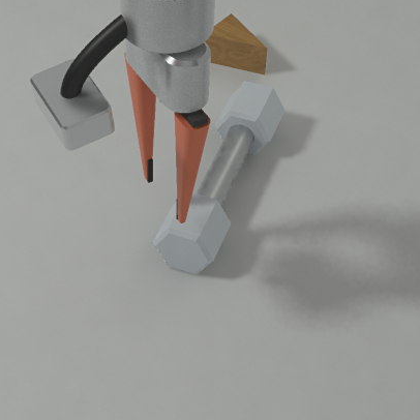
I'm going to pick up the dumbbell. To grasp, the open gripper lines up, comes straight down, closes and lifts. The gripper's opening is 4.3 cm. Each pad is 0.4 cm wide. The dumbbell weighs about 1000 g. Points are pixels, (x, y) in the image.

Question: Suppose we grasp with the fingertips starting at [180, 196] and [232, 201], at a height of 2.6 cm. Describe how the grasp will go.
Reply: It slips out of the fingers as they lift.
